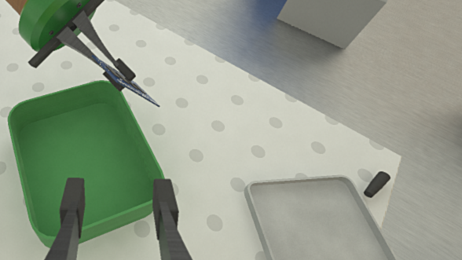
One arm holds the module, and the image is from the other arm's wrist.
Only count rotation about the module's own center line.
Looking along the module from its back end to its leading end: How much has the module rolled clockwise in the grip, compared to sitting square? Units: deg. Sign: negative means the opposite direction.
+9.8
